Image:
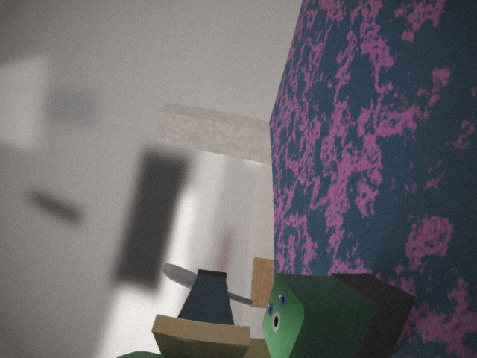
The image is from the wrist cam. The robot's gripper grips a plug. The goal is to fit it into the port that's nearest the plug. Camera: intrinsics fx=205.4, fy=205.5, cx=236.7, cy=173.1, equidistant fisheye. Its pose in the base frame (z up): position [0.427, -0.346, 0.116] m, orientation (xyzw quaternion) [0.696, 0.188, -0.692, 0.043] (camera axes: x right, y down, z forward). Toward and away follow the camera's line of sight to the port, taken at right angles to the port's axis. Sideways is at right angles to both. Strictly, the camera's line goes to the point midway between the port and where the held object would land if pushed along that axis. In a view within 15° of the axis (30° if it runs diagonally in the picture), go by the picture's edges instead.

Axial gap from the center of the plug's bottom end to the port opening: 12.2 mm

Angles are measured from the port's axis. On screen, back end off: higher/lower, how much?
Higher, 11°

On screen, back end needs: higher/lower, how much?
Lower, 11°
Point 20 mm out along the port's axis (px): (238, 306)
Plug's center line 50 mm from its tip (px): (175, 273)

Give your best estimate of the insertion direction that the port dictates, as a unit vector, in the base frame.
[0.00, 0.00, -1.00]

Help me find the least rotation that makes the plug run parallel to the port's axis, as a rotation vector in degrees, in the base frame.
[12, 5, 0]
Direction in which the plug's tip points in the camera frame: [0.91, 0.41, 0.01]
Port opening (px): (270, 309)

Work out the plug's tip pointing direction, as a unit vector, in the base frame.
[0.09, -0.20, -0.98]
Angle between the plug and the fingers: 97 degrees

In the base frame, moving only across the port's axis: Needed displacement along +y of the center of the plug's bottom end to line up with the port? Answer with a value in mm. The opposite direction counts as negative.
-0.2
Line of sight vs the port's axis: 73 degrees
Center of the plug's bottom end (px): (251, 302)
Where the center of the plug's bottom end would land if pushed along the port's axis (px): (270, 304)
